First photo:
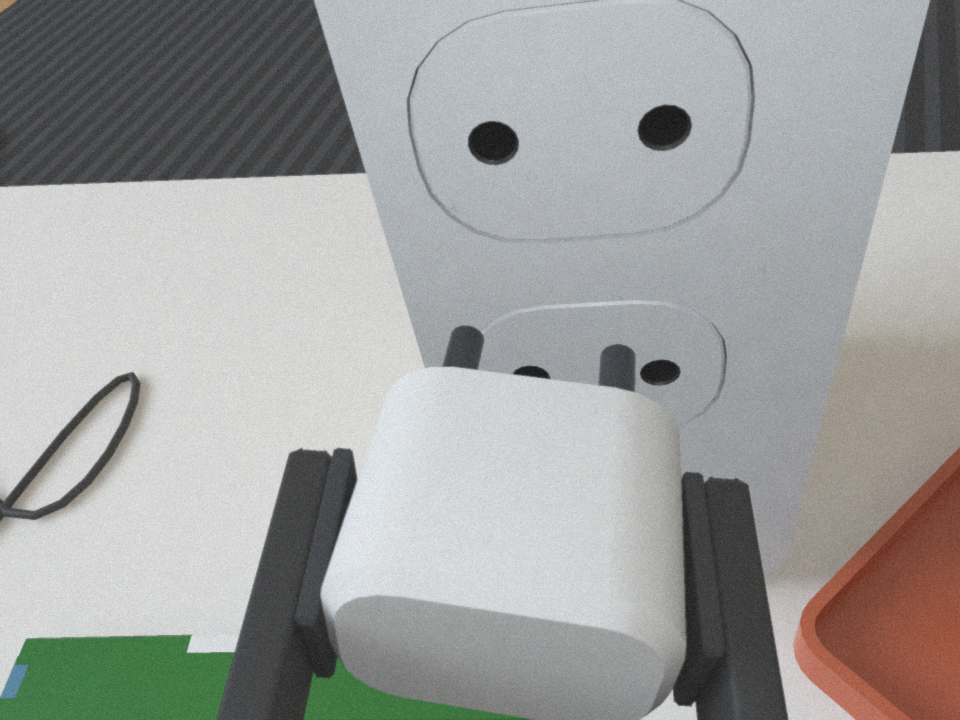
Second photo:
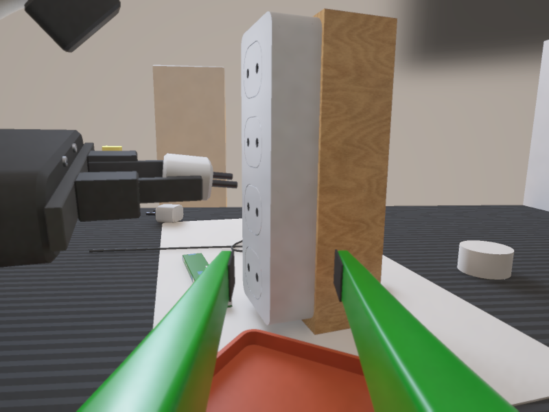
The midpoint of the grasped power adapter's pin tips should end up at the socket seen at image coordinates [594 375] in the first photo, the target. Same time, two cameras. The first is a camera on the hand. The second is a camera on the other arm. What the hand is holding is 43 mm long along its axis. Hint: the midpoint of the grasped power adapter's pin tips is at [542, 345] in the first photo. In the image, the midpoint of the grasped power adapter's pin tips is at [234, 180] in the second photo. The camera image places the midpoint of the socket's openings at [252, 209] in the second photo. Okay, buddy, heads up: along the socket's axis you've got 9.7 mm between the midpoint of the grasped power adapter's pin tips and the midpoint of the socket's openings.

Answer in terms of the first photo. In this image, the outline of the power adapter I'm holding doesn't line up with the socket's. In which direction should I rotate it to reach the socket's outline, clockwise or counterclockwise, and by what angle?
Counterclockwise, 9.6°.
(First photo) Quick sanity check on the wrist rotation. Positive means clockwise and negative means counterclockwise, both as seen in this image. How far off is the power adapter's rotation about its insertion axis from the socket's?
9.6°
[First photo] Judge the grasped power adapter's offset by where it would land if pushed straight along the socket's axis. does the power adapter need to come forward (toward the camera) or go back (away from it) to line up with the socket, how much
back, 17 mm
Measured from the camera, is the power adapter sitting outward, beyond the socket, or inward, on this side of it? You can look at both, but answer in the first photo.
Inward
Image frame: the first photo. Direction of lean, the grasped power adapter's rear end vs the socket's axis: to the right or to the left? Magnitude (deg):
4.3° left
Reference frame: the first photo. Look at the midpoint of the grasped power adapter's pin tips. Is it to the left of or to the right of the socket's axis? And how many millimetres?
7 mm left
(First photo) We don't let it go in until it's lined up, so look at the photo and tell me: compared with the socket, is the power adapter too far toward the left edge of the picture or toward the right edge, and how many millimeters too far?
Toward the left edge, 7 mm
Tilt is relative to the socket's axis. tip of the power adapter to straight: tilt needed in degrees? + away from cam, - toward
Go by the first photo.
-5.8°
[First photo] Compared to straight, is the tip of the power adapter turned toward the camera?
No
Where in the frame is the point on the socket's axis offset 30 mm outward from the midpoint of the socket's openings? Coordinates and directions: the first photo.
[599, 559]
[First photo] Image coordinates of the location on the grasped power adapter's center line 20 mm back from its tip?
[524, 467]
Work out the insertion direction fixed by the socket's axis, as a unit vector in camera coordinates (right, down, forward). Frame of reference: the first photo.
[0.07, -0.75, 0.66]
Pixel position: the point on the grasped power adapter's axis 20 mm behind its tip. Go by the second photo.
[202, 178]
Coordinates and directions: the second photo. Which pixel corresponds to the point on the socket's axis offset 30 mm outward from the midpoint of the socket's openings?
[204, 212]
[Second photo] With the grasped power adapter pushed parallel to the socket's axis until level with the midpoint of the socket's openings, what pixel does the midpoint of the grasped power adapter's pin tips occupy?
[249, 180]
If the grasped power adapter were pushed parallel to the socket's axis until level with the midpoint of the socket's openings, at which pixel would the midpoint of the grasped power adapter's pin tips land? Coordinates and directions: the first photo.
[543, 292]
